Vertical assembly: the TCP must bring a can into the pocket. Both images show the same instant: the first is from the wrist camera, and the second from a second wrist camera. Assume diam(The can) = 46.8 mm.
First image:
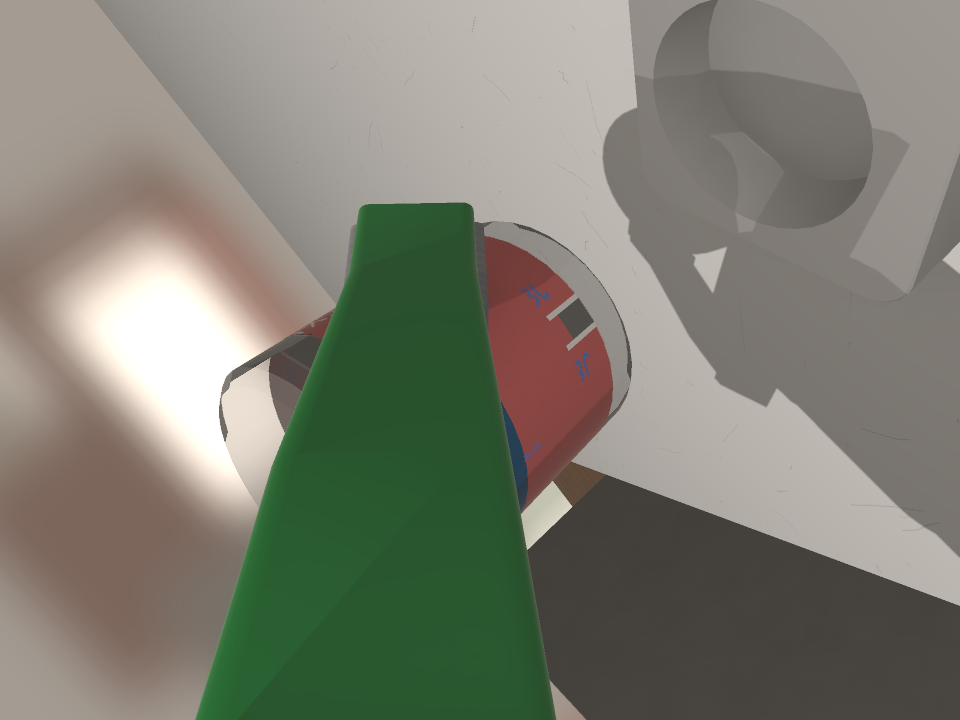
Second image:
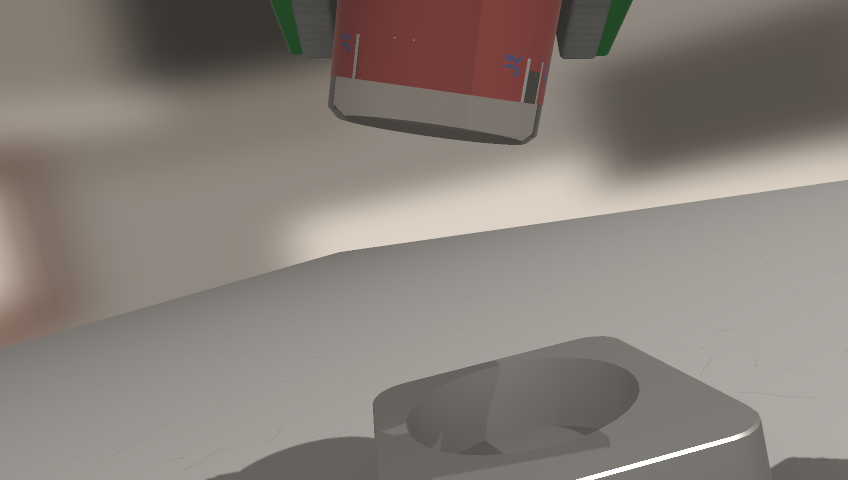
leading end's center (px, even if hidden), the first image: [532, 328]
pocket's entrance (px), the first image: [750, 123]
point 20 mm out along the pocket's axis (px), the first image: [687, 177]
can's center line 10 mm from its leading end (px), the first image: [501, 352]
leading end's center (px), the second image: [431, 129]
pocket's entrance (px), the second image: [518, 398]
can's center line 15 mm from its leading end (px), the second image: [440, 60]
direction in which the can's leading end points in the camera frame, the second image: [-0.14, 0.96, 0.25]
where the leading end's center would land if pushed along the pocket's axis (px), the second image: [491, 403]
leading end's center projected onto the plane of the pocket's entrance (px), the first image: [744, 146]
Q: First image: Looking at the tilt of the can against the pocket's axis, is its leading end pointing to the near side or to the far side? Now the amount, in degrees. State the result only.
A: 23° to the far side
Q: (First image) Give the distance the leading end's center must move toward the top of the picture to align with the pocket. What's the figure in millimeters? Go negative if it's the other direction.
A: 3
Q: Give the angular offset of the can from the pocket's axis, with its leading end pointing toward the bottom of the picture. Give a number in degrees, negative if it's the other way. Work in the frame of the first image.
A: 2
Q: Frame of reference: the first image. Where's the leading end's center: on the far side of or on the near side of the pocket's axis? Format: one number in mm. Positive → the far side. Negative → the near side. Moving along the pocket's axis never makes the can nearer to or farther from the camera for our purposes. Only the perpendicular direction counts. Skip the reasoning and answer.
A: 6
